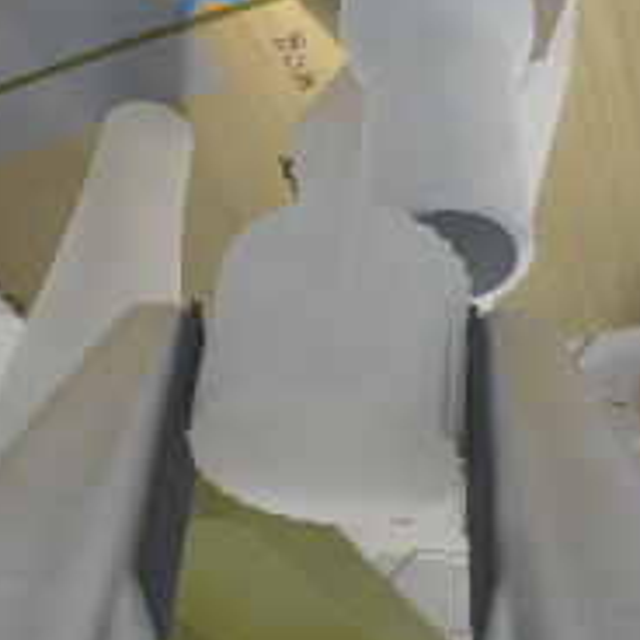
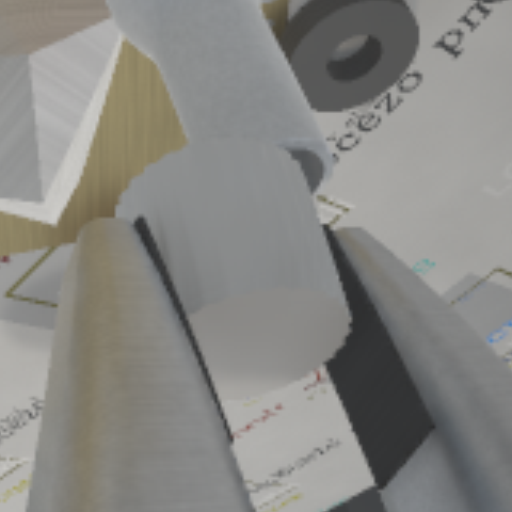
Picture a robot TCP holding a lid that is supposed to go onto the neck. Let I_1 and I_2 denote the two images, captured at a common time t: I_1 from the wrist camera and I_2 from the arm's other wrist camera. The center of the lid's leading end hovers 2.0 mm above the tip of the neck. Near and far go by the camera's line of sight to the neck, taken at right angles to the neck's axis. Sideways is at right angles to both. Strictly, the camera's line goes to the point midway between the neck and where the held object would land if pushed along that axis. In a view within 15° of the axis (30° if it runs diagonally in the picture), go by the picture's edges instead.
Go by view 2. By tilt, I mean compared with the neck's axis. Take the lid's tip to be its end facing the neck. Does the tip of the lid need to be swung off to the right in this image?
No.

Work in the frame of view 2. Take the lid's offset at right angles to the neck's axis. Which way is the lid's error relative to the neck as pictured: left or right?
Left

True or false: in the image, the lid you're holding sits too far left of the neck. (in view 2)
True

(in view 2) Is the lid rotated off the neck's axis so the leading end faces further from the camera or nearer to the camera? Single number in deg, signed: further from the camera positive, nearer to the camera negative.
2.7

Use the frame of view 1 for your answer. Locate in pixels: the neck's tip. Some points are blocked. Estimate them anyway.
(447, 258)

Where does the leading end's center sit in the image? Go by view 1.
(346, 285)

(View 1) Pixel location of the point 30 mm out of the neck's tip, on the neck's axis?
(457, 637)

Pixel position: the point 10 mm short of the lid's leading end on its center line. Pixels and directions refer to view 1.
(331, 396)

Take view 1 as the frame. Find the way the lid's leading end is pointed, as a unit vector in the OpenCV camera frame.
[0.09, -0.81, 0.58]

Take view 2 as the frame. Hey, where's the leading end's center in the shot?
(210, 205)

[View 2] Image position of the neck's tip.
(274, 185)

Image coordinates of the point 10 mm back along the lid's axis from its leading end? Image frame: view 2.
(234, 296)

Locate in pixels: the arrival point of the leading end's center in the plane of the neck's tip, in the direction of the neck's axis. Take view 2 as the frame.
(204, 189)

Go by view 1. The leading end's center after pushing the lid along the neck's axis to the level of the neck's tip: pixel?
(346, 265)
